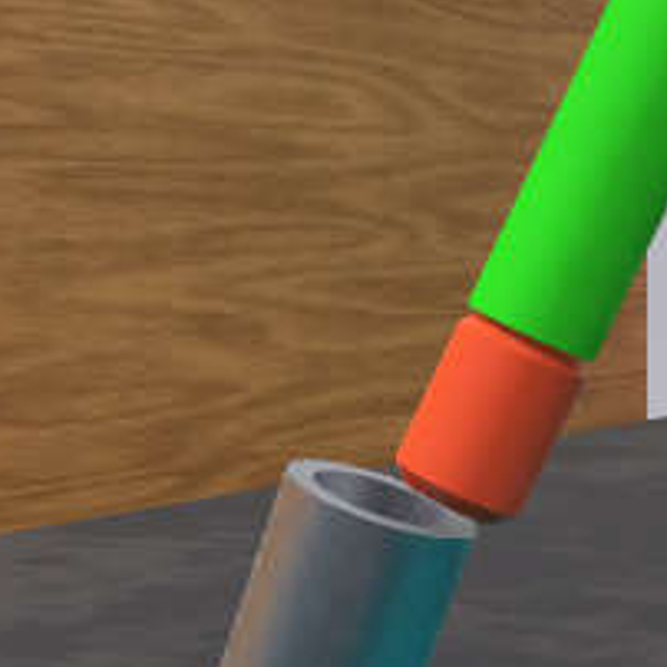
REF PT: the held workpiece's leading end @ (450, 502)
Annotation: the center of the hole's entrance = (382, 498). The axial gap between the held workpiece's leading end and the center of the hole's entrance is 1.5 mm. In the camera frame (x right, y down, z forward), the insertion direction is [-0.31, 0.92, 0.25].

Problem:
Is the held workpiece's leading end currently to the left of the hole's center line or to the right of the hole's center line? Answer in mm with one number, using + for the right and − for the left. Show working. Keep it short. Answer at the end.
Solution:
Leading end at (450, 502), hole at (382, 498)
Gap along the axis ≈ 1.5 mm
Pushed straight in, it lands at (441, 528)
Its miss has a component of 66.0 px to the right
Scale that way ≈ 17.75 px/mm
Offset = 66.0 / 17.75 = 3.7 mm
Answer: 3.7

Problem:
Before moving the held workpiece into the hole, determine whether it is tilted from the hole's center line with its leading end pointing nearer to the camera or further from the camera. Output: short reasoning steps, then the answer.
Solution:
If it were straight, the held workpiece would be seen about 77° from end-on
It's seen about 83° from end-on
Its rear end leans 83 - 77 = 6° further from the camera, so its leading end points nearer to the camera
Answer: nearer

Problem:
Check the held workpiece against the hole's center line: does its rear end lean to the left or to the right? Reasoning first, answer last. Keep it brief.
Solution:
Leading end at (450, 502)
20 mm back along its center line: (606, 174)
If it were straight, that would be at (571, 161)
The difference has a component of 38.0 px to the right
At about 18.48 px/mm, that's 38.0 / 18.48 = 2.1 mm
Its rear end leans asin(2.1 / 20) = 6° that way, so its leading end points to the left
Answer: right

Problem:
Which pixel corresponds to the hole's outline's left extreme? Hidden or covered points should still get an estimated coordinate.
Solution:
(313, 474)

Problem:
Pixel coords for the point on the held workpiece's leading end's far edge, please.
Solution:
(451, 496)

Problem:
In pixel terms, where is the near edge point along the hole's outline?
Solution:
(375, 514)

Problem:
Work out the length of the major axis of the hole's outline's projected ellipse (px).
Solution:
144

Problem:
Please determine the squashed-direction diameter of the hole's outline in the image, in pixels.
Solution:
34

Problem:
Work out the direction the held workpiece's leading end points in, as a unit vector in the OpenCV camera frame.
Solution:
[-0.42, 0.90, 0.16]
